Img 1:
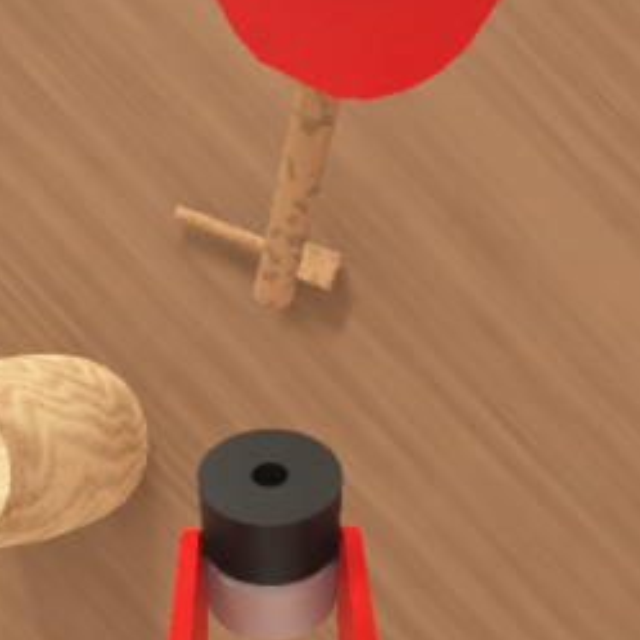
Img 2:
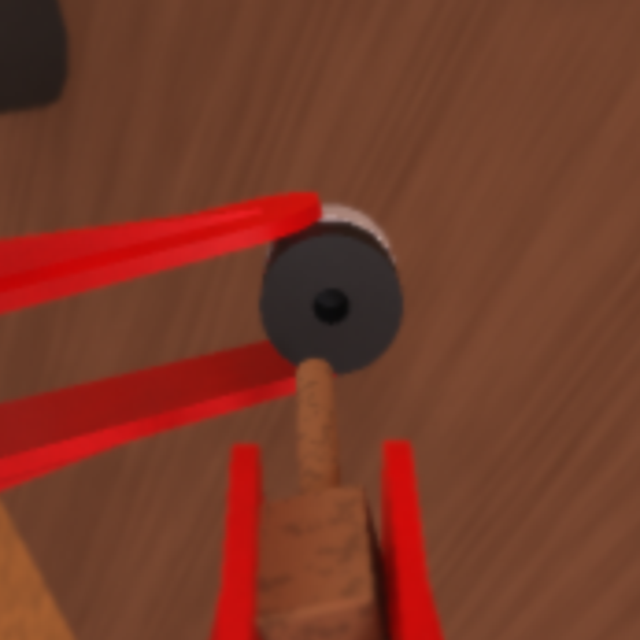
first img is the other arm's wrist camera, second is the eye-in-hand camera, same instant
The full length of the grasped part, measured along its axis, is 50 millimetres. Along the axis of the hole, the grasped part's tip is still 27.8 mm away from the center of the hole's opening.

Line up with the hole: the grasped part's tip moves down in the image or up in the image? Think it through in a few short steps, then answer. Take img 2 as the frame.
Tip at (314, 375), hole at (331, 306)
Gap along the axis ≈ 27.8 mm
Pushed straight in, it lands at (314, 315)
Its miss has a component of 9.0 px down in the image
Scale that way ≈ 7.48 px/mm
Offset = 9.0 / 7.48 = 1.2 mm
So: up
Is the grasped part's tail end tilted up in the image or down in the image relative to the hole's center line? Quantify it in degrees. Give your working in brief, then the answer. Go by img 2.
Tip at (314, 375)
30 mm back along its center line: (321, 523)
If it were straight, that would be at (315, 464)
The difference has a component of 61.4 px down in the image
At about 9.81 px/mm, that's 61.4 / 9.81 = 6.3 mm
Its tail end leans asin(6.3 / 30) = 12° that way, so its tip points up in the image
So: down, 12 deg
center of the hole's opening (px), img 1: (269, 474)
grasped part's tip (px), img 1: (272, 295)
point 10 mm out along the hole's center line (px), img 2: (332, 325)
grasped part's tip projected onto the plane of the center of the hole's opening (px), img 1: (275, 487)
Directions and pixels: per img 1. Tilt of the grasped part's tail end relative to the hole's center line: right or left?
right
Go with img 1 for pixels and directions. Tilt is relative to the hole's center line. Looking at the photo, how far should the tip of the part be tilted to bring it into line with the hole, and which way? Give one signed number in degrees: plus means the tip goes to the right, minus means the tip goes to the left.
12°
